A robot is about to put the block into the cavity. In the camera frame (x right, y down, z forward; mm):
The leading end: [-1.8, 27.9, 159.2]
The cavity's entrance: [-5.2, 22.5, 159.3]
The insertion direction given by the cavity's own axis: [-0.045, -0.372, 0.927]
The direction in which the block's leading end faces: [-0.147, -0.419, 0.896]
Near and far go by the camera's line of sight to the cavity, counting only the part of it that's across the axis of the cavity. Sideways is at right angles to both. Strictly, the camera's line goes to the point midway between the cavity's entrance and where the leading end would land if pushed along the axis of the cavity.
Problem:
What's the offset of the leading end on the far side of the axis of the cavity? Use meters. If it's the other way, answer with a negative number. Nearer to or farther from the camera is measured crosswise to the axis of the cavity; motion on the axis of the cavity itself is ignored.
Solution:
0.0051

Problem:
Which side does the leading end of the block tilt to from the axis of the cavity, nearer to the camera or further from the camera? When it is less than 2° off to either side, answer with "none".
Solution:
nearer

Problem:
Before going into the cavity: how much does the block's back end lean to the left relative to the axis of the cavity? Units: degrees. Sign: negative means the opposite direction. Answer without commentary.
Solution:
-6

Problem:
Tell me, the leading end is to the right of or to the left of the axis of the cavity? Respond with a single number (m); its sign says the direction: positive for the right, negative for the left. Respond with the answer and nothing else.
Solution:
0.0031
